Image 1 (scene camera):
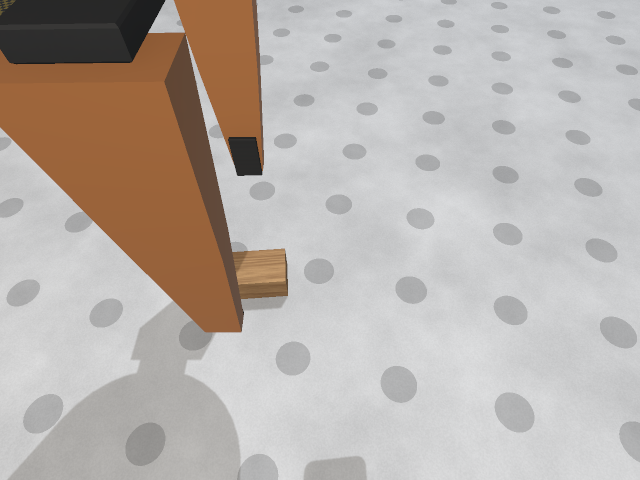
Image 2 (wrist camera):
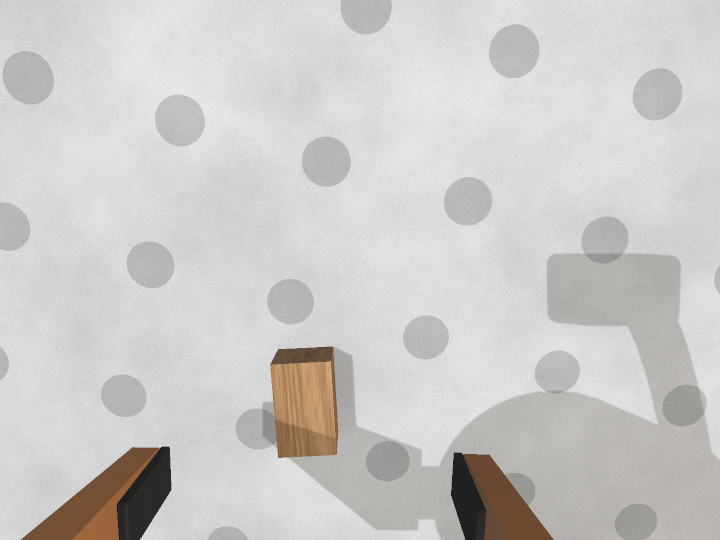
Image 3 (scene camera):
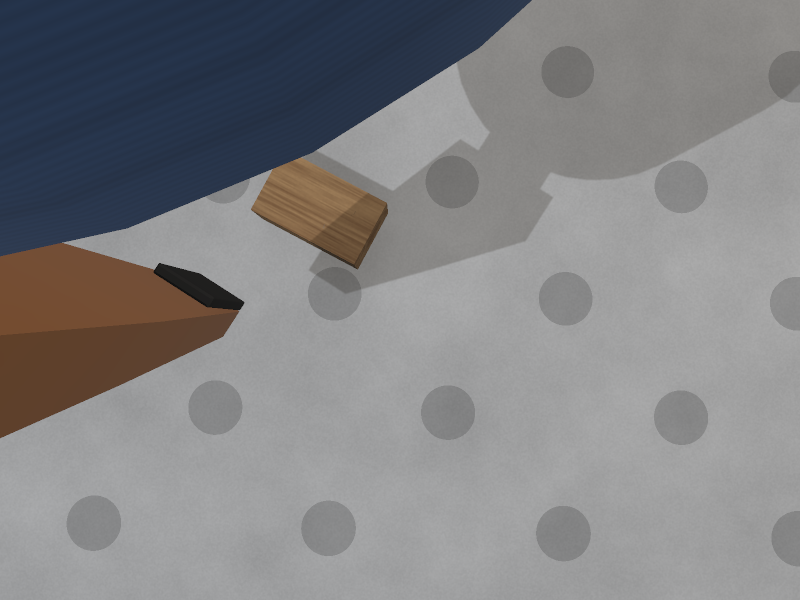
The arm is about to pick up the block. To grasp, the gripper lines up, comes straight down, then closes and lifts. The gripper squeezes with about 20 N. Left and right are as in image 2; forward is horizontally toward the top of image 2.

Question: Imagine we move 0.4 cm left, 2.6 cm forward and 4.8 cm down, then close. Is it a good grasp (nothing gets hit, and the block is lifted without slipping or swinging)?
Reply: No

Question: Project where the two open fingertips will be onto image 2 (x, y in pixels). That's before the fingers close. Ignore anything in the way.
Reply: (208, 326) and (415, 331)

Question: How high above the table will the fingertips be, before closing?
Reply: 0.4 cm
